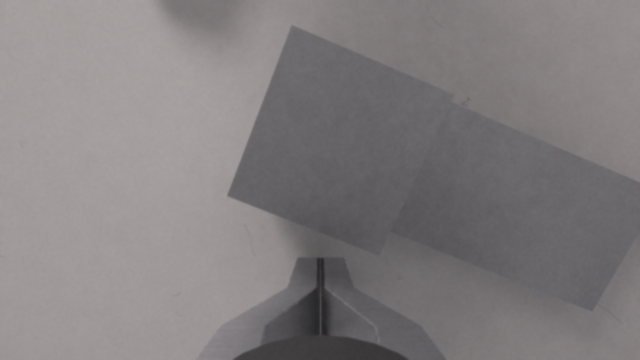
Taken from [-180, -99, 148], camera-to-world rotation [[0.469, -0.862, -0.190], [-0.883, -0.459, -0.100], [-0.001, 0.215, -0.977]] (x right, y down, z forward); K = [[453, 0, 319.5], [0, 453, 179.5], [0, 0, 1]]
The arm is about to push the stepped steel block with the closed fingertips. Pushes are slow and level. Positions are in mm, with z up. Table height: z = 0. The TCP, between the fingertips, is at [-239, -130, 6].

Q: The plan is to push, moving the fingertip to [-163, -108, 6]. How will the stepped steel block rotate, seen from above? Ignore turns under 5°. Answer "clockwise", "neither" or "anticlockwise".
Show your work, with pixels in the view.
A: The push goes from [320, 284] to [374, 43].
In the view, it goes mostly up.
The center of mass is at [402, 162]. Projected to the push's height, it's at [397, 157].
The push's line passes left of the center of mass.
Pushing up, left of the center of mass, turns it clockwise.
Answer: clockwise
